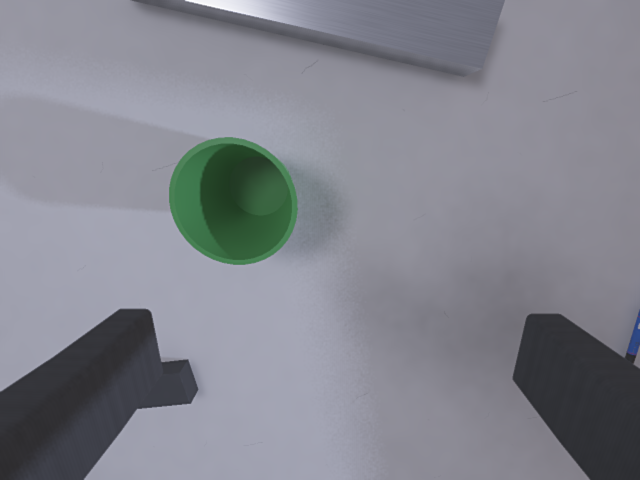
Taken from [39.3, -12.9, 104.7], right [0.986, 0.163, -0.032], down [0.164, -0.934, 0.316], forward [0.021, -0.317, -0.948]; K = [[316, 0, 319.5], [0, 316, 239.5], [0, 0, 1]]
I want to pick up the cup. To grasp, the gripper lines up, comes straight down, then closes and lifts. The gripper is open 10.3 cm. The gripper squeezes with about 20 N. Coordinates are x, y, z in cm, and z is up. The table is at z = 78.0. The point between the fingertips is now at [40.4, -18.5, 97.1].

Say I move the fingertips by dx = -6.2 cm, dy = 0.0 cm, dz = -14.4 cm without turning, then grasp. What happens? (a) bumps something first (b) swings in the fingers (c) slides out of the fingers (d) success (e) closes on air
d

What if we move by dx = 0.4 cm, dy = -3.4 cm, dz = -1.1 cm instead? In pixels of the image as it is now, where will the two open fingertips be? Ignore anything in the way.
[183, 404] and [476, 410]

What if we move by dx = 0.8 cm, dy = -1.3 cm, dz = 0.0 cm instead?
[184, 383] and [529, 390]

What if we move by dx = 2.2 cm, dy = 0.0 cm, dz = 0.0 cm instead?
[232, 355] and [594, 361]
